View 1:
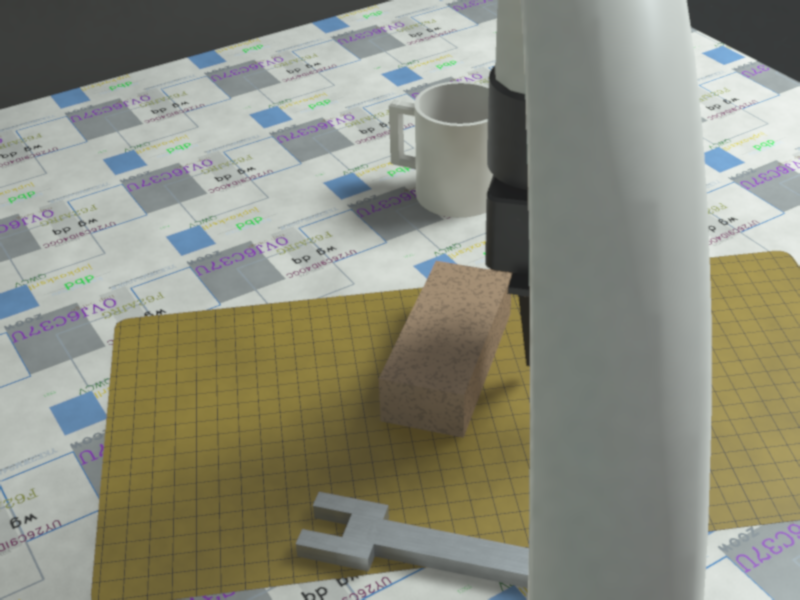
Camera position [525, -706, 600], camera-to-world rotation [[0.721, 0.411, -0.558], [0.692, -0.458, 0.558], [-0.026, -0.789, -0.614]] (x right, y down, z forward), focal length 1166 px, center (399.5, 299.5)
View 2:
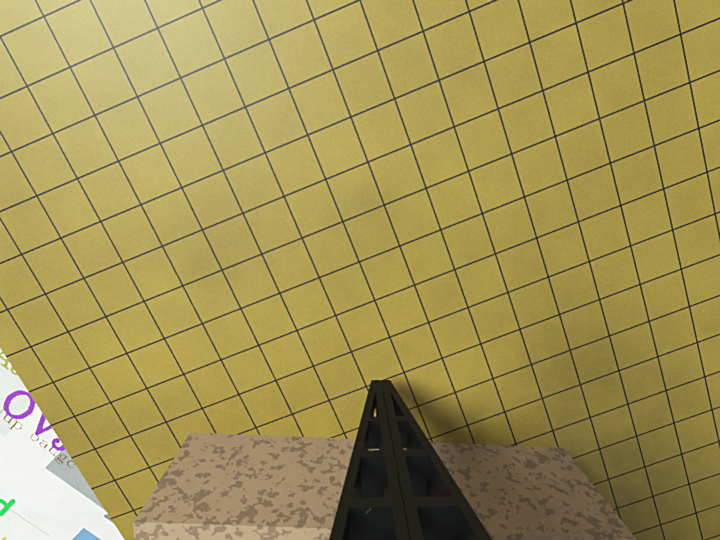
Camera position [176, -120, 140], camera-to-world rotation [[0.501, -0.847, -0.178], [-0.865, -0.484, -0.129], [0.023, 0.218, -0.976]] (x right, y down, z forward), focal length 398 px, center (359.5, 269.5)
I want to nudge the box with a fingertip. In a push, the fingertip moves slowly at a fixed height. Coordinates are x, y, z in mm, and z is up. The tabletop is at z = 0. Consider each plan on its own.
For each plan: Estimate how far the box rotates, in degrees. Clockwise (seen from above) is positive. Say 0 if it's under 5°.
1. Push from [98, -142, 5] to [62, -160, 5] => -16
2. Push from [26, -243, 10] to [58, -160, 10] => 23
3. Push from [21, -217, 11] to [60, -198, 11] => 0
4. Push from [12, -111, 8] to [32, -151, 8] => 0
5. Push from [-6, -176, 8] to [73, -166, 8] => 33
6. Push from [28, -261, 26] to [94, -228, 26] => -28
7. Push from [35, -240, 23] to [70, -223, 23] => -16
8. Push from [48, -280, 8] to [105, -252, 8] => -25
